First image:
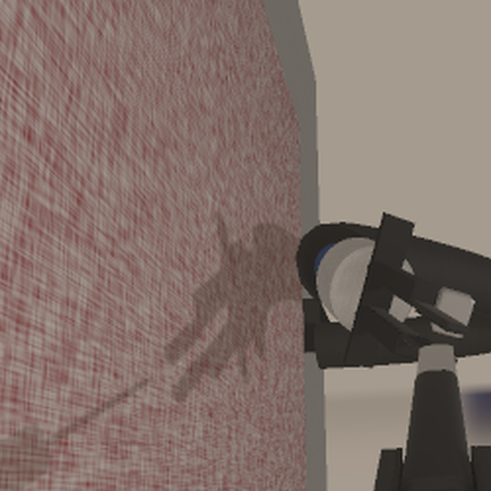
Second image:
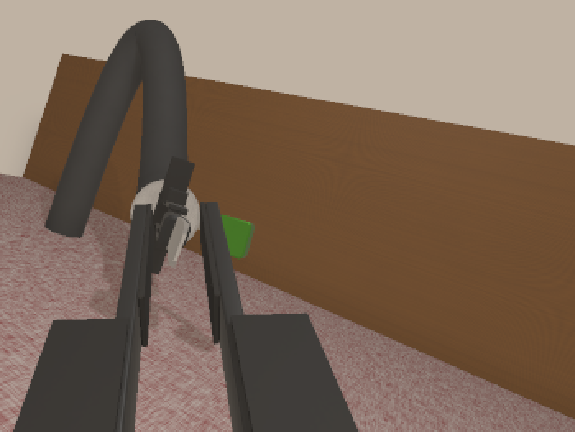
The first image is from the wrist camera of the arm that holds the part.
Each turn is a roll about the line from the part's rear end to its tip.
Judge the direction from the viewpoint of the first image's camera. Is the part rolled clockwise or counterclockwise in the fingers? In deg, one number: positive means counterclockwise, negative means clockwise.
2

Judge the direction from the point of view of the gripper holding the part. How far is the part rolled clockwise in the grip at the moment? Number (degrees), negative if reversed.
-2
